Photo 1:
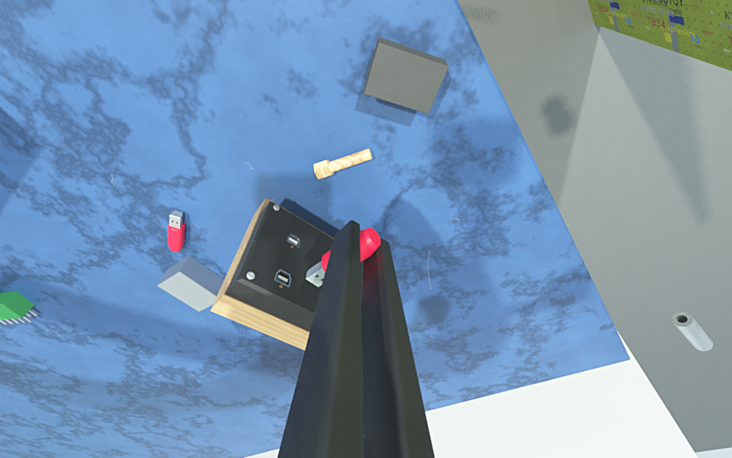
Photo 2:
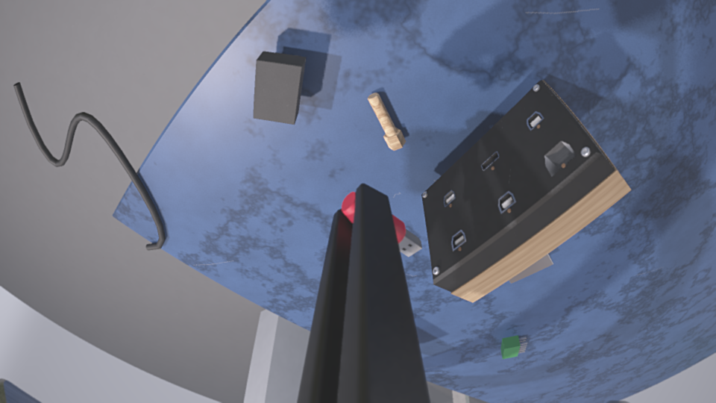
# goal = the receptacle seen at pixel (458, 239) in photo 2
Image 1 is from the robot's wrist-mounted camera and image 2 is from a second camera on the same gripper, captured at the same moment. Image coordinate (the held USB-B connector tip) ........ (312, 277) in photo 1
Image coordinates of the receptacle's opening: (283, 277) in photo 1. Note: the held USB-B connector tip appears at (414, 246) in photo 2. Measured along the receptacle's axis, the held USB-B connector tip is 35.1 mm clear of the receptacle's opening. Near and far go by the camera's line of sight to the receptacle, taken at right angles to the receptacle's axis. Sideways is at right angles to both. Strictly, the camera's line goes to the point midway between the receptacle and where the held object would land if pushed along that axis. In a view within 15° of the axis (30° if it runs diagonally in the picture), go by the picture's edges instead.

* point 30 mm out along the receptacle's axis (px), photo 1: (311, 249)
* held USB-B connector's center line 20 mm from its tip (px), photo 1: (341, 258)
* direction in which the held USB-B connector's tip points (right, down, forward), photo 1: [-0.73, 0.50, 0.46]
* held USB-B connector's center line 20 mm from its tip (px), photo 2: (383, 225)
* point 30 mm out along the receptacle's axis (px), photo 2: (416, 217)
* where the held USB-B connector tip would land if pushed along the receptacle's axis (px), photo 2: (467, 271)
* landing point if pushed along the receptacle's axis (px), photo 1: (277, 310)
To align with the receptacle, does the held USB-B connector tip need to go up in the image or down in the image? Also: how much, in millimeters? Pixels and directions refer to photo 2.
up, 13 mm
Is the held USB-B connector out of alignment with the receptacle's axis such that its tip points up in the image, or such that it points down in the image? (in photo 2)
down
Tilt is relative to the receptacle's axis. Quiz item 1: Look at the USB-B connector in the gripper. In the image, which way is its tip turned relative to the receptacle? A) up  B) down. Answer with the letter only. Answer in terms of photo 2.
B
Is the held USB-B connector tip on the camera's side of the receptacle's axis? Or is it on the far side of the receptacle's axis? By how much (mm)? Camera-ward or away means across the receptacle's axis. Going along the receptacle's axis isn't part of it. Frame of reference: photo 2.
camera's side, 19 mm
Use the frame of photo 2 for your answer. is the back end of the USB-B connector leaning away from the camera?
no
